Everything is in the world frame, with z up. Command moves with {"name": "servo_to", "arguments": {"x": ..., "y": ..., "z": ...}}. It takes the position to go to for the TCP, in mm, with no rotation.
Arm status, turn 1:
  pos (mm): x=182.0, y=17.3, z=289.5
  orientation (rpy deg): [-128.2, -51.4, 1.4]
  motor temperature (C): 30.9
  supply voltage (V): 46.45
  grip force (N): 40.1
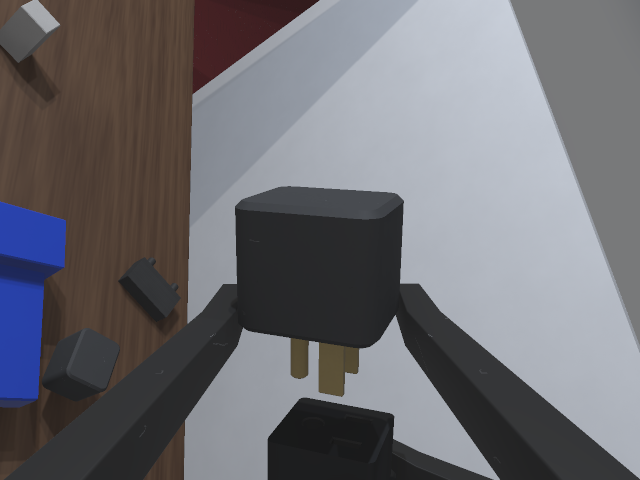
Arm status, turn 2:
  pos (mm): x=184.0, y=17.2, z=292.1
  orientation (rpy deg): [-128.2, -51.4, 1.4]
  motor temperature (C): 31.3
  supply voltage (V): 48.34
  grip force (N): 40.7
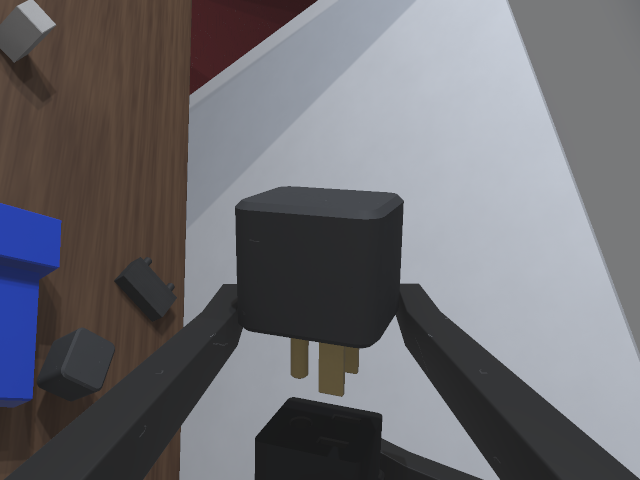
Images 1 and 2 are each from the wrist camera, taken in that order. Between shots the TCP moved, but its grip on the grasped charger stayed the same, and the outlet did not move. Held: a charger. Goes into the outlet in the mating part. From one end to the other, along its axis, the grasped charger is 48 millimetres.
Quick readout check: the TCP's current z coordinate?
292.1 mm
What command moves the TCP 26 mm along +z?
{"name": "servo_to", "arguments": {"x": 184.0, "y": 17.2, "z": 318.1}}
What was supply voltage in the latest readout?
48.34 V
